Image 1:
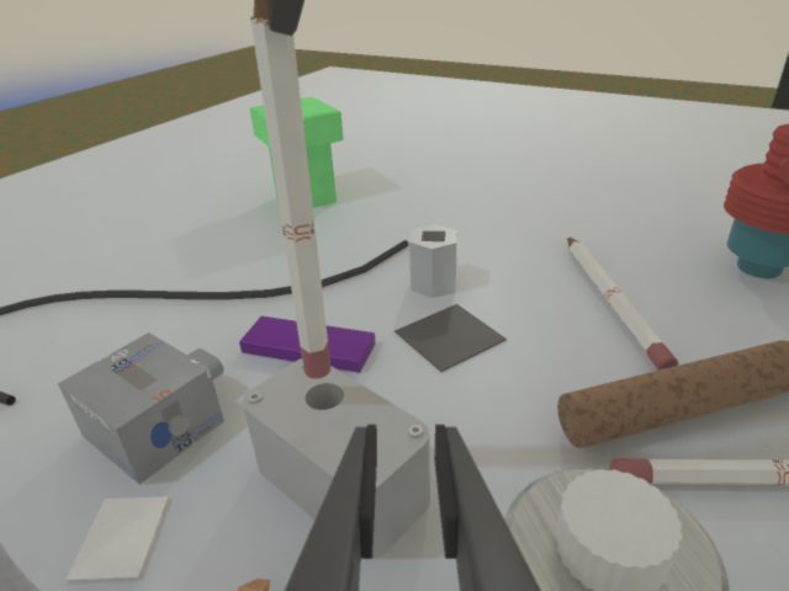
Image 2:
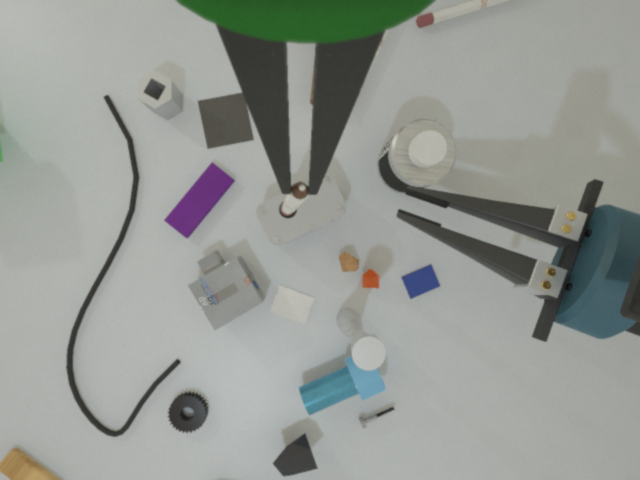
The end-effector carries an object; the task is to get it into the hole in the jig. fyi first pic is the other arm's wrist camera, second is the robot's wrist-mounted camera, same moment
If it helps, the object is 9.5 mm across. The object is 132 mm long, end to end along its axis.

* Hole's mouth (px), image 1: (324, 396)
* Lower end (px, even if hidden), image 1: (317, 371)
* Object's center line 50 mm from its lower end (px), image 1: (302, 252)
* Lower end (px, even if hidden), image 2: (287, 209)
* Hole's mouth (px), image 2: (287, 209)
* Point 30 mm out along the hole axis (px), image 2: (286, 205)
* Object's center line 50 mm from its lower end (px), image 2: (291, 203)
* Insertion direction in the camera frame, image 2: [-0.05, 0.00, 1.00]
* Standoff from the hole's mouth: 12 mm
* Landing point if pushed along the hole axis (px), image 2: (287, 210)
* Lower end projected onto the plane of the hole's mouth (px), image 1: (321, 396)
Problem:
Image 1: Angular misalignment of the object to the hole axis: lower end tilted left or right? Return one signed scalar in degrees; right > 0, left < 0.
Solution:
-1
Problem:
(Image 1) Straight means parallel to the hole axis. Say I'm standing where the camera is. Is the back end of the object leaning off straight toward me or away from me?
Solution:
Toward
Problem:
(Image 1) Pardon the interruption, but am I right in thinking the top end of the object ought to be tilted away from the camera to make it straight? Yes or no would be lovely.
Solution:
Yes
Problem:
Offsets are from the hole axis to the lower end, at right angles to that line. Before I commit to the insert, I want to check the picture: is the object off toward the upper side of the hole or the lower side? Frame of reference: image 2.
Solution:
It's off toward the lower side in the picture.
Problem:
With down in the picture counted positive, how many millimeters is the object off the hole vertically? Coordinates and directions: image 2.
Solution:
1 mm
